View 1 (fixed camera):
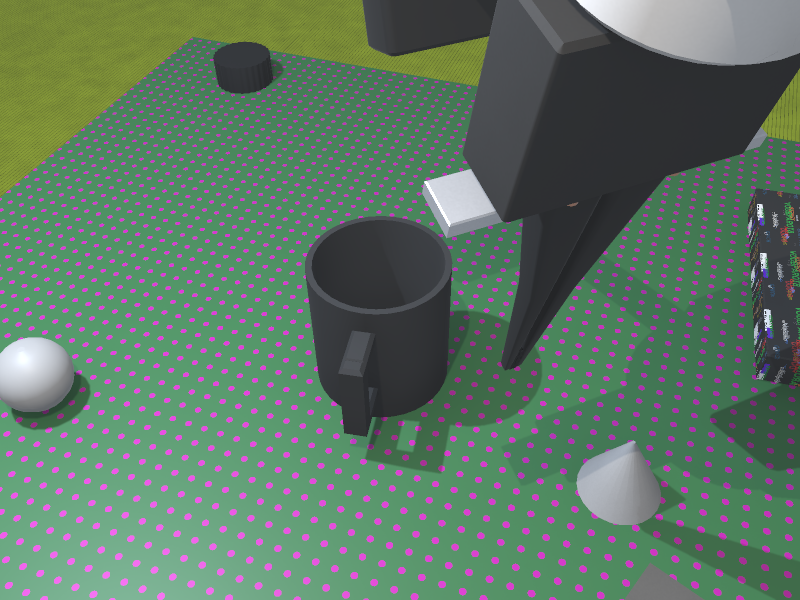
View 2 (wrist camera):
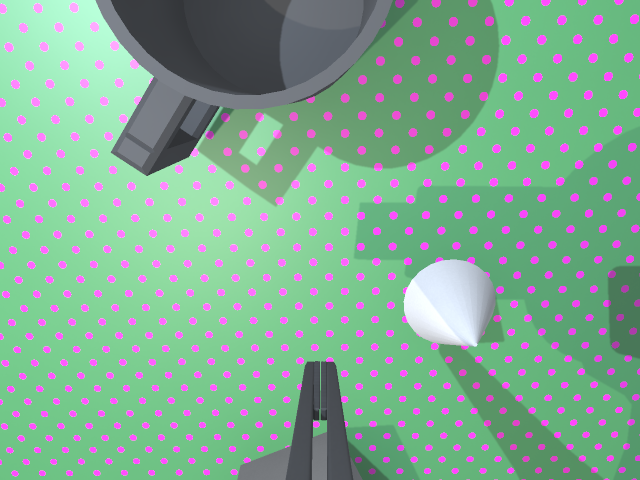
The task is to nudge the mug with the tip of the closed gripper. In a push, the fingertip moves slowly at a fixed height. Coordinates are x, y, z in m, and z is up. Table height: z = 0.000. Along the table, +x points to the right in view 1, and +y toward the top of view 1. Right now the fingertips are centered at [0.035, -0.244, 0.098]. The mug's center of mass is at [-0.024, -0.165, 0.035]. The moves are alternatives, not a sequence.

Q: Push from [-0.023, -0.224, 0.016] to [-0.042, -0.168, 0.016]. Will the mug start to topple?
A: No.

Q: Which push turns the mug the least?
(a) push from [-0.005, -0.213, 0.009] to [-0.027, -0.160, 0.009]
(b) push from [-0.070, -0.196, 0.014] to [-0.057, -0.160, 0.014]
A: (a)

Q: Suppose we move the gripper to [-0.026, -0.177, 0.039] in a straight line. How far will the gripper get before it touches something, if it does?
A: About 0.079 m

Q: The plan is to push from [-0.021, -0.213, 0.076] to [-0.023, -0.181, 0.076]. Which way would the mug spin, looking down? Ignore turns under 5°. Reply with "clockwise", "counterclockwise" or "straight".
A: straight

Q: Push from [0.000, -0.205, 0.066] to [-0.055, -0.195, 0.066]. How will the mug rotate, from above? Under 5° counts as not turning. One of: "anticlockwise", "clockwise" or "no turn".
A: clockwise

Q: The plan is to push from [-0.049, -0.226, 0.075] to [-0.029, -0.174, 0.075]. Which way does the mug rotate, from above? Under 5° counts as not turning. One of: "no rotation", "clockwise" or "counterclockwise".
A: no rotation

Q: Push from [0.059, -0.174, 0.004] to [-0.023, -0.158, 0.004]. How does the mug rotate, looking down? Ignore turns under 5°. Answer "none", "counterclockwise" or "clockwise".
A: counterclockwise

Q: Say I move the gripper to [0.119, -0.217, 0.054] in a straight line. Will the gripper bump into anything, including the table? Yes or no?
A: No

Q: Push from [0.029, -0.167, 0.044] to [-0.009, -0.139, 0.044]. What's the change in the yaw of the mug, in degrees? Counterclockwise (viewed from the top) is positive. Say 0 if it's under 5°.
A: 32

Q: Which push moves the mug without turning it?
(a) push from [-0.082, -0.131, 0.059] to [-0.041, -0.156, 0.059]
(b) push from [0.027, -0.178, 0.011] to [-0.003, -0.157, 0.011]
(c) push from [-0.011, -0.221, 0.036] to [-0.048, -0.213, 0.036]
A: (a)
